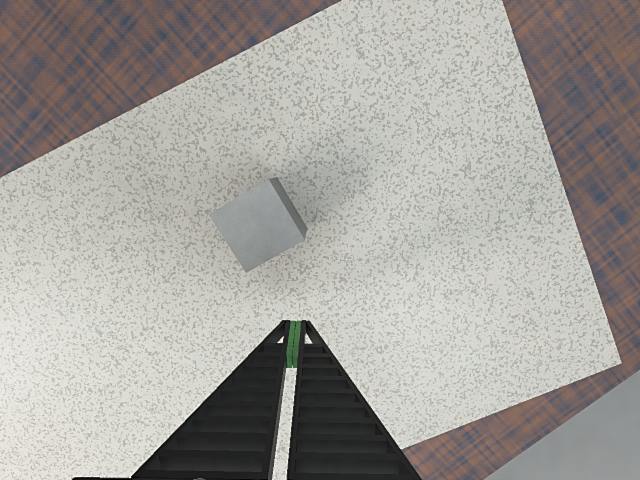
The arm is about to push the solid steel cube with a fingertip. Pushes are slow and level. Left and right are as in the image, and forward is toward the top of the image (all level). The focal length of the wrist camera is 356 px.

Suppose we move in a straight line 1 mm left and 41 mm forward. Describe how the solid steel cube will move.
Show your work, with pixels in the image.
The push goes from (296, 325) to (293, 232).
In the image, it goes mostly up.
The center of mass is at (262, 222).
The push's line passes right of the center of mass.
Pushing up, right of the center of mass, turns it counterclockwise.
Answer: It slides, and turns counterclockwise by about 15° (seen from above).
